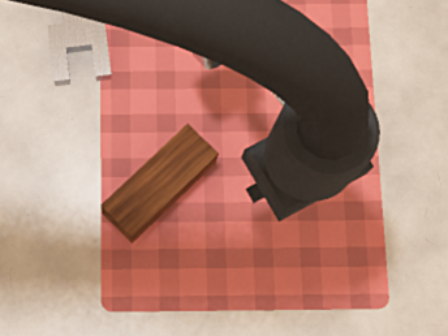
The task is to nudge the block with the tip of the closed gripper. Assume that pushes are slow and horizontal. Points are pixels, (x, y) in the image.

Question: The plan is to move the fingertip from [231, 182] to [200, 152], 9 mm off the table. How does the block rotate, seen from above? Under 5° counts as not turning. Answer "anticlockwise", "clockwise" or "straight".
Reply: anticlockwise
